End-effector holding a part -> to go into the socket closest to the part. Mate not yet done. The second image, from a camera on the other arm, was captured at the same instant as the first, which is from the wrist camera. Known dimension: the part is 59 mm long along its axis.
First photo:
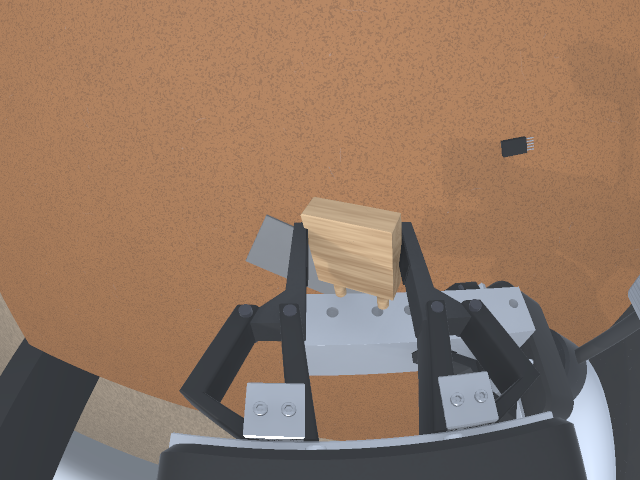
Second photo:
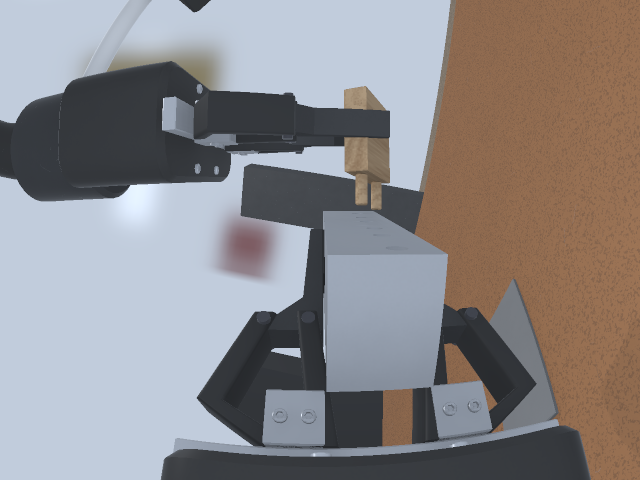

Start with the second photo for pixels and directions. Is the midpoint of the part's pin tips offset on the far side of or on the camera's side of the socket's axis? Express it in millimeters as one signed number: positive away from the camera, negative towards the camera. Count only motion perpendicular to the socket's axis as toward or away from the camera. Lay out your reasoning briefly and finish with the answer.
The second photo: tip at (369, 207), socket at (359, 215)
The first photo: tip at (361, 299), socket at (355, 311)
Let g be the gap along the axis, d the offset away from the second photo's camera, and s the offset to the right in the second photo
s ≈ 5.2 mm
In the second photo it looks 4.1 mm out along the axis: 1.0 g + 0.09 d = 4.1
In the first photo it looks 2.4 mm across the axis (right is positive): -1.0 d - 0.09 s = 2.4
Solving: g = 4.4 mm, d = -2.9 mm
So: -2.9

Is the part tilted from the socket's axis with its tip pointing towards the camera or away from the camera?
Towards

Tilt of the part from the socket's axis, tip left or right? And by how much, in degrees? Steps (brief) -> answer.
Tip at (369, 207)
50 mm back along its center line: (368, 116)
If it were straight, that would be at (369, 112)
The difference has a component of 1.3 px left
At about 1.88 px/mm, that's 1.3 / 1.88 = 0.7 mm
Its tail end leans asin(0.7 / 50) = 1° that way, so its tip points right
So: Right, 1°

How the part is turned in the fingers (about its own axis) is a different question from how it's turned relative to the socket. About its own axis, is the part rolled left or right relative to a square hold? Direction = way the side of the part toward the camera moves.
Left

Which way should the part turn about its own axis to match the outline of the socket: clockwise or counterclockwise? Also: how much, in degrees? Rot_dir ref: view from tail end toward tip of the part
Counterclockwise, 27°

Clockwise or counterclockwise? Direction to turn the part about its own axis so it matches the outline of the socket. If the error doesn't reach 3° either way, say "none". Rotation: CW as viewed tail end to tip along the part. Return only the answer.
Counterclockwise
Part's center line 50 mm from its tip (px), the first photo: (352, 230)
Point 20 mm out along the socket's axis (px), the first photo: (358, 289)
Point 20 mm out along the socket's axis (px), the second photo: (359, 177)
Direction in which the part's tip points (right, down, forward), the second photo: [-0.01, 1.00, -0.01]
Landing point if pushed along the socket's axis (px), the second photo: (369, 215)
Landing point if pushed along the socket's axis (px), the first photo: (361, 304)

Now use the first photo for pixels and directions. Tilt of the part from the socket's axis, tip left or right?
Right
